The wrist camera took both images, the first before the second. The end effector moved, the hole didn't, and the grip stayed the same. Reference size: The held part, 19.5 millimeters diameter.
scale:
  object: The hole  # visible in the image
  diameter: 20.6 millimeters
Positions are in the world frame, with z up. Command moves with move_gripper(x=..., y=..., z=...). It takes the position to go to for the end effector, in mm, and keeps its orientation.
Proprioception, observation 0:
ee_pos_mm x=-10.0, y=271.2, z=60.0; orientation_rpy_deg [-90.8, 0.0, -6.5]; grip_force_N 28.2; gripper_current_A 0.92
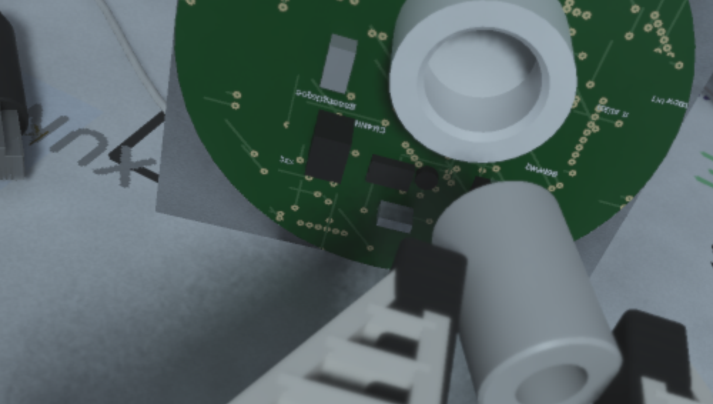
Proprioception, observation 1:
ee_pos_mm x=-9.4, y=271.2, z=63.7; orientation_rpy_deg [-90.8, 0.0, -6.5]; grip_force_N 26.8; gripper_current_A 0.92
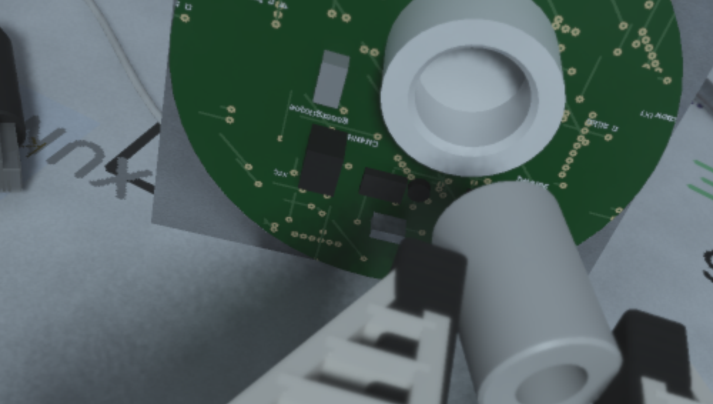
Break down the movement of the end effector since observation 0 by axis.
x=0.6, y=0.0, z=3.7
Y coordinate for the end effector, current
271.2 mm
